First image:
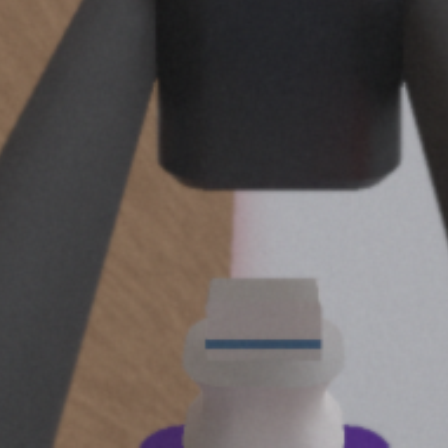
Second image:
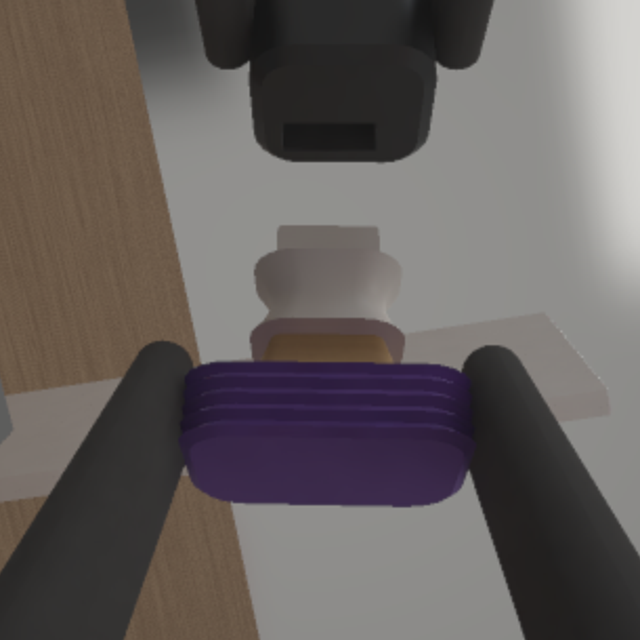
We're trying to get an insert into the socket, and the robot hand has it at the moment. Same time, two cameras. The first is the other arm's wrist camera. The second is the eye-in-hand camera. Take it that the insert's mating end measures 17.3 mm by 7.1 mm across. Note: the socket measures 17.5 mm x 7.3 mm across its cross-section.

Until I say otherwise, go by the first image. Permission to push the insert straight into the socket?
Yes. It's lined up and straight, so slide it straight in.

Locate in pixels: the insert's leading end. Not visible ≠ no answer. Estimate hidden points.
(264, 288)

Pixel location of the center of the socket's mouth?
(264, 142)

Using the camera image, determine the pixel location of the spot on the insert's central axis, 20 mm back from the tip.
(263, 413)

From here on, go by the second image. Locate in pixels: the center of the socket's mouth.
(329, 137)

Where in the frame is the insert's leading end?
(328, 237)

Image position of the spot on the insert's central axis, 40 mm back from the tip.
(326, 456)

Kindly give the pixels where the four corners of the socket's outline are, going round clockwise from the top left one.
(282, 124), (376, 124), (374, 150), (283, 150)

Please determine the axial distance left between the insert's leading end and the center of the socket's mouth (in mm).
23.0 mm

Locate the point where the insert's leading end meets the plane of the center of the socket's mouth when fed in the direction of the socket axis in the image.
(329, 137)

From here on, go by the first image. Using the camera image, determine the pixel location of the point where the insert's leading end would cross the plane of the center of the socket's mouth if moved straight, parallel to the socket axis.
(264, 142)

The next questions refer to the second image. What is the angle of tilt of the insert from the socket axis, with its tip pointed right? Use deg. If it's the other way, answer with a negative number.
0
